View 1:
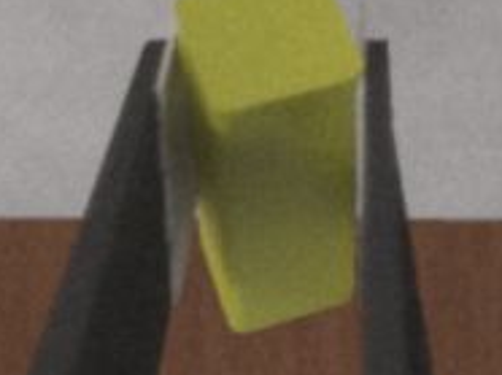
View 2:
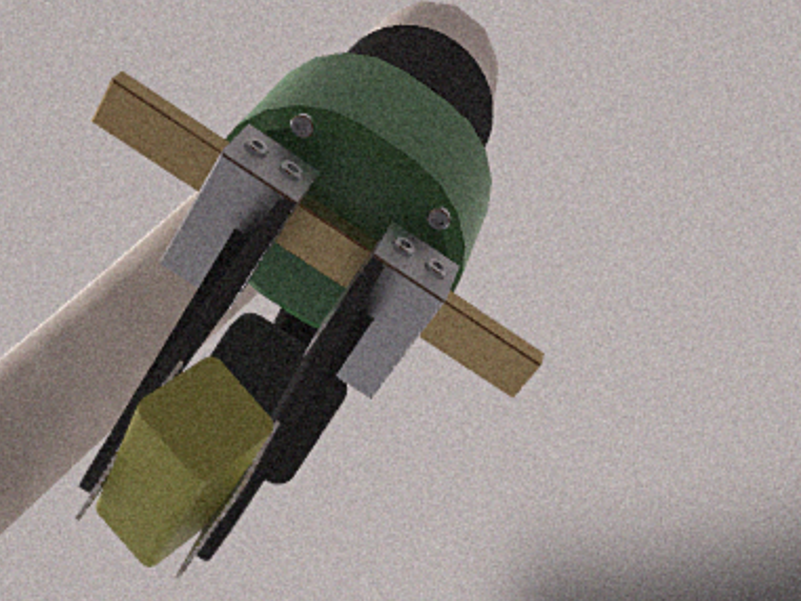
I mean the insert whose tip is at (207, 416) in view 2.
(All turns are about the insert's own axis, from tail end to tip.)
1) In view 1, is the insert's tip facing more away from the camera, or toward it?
away

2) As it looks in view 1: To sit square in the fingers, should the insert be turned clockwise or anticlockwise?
clockwise
